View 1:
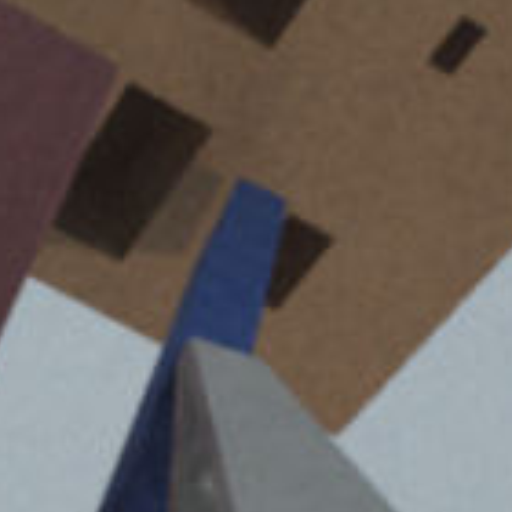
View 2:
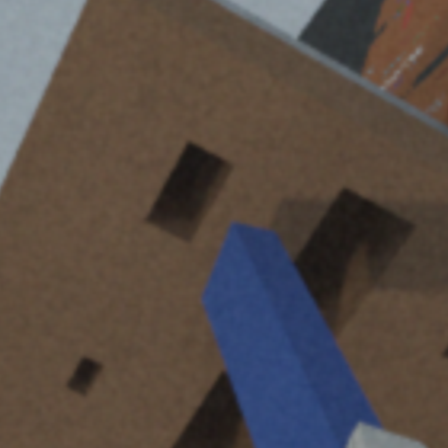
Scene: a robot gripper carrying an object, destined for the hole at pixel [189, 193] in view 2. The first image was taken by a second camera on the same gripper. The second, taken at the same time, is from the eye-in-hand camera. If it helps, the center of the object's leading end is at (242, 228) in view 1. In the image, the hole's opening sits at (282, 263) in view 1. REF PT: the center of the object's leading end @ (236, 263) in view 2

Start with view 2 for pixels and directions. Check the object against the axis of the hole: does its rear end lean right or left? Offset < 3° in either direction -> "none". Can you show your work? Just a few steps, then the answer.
Leading end at (236, 263)
30 mm back along its center line: (279, 357)
If it were straight, that would be at (239, 346)
The difference has a component of 40.6 px right
At about 6.32 px/mm, that's 40.6 / 6.32 = 6.4 mm
Its rear end leans asin(6.4 / 30) = 12° that way, so its leading end points left
So: right

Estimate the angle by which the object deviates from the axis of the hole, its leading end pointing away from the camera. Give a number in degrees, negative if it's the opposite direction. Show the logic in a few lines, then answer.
Leading end at (236, 263)
30 mm back along its center line: (279, 357)
If it were straight, that would be at (239, 346)
The difference has a component of 12.7 px away from the camera
At about 5.39 px/mm, that's 12.7 / 5.39 = 2.4 mm
Its rear end leans asin(2.4 / 30) = 5° that way, so its leading end points towards the camera
So: -5

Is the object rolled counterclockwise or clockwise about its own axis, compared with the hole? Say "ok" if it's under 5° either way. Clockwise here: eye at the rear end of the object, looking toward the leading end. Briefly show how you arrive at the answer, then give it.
Across its leading end, its midline runs from (219, 259) to (253, 266)
Matched to the hole, that would run from (220, 257) to (252, 269)
So it's rolled about 9° counterclockwise
So: counterclockwise

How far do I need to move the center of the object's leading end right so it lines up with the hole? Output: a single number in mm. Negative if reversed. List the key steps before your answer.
Leading end at (236, 263), hole at (189, 193)
Gap along the axis ≈ 7.6 mm
Pushed straight in, it lands at (236, 245)
Its miss has a component of 48.0 px right
Scale that way ≈ 5.25 px/mm
Offset = 48.0 / 5.25 = 9.1 mm
So: -9.1

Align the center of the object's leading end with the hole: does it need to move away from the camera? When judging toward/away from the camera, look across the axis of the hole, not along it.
no
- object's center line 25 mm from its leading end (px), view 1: (221, 291)
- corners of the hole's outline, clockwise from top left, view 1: (289, 212), (336, 238), (276, 312), (230, 287)
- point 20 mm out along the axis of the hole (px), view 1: (298, 325)
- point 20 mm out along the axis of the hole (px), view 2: (185, 237)
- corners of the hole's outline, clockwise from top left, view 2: (188, 140), (235, 165), (189, 243), (144, 220)
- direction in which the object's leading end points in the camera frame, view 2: [-0.21, -0.55, 0.81]
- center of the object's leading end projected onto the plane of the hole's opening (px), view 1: (238, 207)

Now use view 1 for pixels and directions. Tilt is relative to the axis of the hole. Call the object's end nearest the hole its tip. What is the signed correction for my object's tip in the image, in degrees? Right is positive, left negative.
-10°

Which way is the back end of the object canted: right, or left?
It's canted left.

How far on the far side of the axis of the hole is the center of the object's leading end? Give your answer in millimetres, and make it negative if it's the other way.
-12.9

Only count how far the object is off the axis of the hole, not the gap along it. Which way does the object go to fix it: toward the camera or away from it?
Away from the camera, 12.9 mm.
